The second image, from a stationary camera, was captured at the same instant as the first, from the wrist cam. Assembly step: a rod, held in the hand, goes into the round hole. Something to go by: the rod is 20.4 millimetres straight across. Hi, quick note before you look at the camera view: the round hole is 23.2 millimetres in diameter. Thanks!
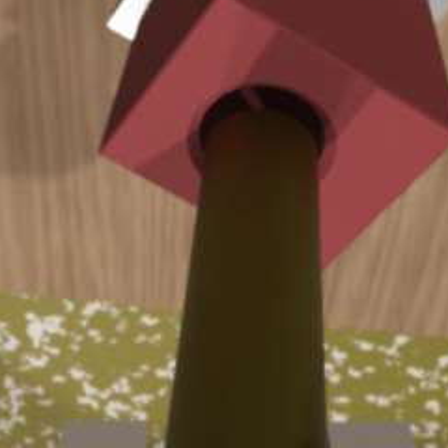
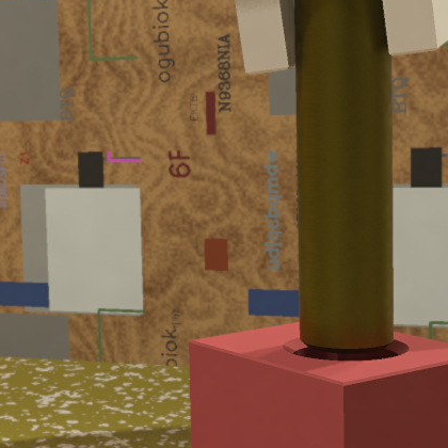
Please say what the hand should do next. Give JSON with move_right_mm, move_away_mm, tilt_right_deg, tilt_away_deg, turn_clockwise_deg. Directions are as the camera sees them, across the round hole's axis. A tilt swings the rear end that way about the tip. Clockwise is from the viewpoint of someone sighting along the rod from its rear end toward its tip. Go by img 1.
{"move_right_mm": -0.1, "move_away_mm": -1.2, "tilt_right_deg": 0, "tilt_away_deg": 0, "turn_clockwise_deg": 0}
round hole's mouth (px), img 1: [261, 144]
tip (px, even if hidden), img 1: [261, 150]
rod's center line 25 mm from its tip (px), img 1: [256, 249]
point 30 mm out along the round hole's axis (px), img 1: [254, 266]
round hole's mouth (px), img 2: [345, 346]
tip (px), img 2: [346, 344]
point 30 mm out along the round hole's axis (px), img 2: [344, 212]
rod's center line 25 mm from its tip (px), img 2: [345, 233]
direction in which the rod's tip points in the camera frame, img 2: [0.04, 0.99, 0.12]
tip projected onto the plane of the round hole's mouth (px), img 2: [346, 345]
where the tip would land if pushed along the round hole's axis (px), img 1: [261, 149]
